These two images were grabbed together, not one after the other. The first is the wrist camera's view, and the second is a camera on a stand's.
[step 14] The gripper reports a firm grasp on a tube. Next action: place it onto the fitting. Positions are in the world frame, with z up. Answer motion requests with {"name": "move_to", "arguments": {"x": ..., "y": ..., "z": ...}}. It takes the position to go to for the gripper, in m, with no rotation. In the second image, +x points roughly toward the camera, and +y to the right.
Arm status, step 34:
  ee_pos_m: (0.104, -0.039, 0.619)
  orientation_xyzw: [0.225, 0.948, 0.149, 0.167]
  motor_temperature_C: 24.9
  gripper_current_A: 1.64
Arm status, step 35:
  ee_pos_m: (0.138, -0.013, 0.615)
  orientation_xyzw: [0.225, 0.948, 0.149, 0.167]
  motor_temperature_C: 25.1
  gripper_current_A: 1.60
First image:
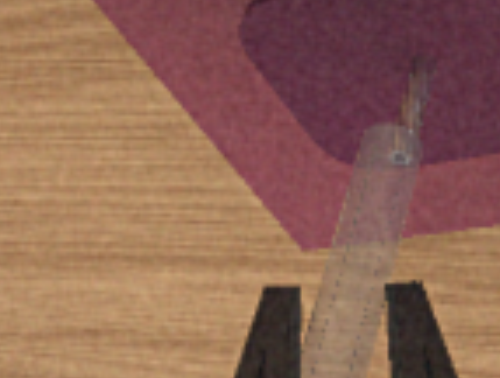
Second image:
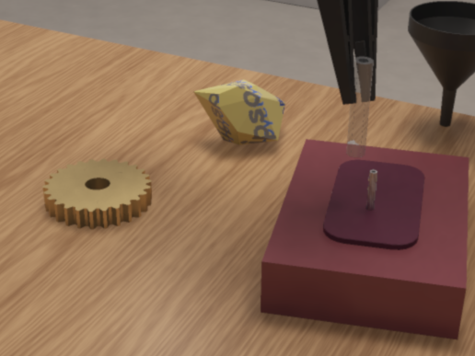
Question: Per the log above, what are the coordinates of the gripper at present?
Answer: (0.138, -0.013, 0.615)
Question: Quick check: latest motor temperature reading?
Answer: 25.1 C
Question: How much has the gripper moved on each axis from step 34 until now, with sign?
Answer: (0.034, 0.026, -0.004)
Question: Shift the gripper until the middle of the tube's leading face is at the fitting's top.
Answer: {"name": "move_to", "arguments": {"x": 0.143, "y": -0.004, "z": 0.609}}
